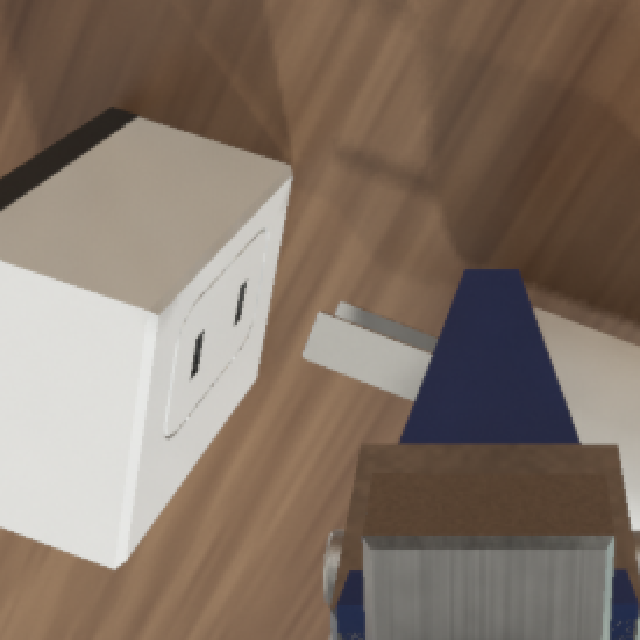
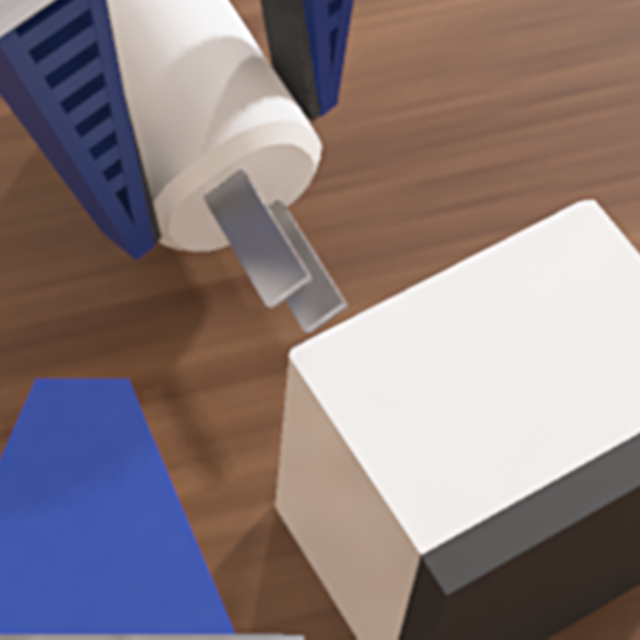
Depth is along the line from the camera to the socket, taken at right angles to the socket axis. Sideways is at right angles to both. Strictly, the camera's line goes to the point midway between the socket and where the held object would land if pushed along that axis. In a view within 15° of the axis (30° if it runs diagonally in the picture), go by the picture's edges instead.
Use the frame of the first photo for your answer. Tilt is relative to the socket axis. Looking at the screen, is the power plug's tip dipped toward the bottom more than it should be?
No

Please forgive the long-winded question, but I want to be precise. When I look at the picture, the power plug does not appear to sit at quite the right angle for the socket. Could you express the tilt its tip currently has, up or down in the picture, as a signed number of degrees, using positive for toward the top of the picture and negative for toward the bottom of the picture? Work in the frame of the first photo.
+2°

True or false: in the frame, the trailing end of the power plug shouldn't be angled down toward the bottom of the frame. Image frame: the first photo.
True

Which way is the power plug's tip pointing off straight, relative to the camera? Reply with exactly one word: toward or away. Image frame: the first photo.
toward

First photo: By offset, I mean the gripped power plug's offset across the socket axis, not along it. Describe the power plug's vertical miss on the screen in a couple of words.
Too far up

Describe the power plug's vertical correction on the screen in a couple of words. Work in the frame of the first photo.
Move it down
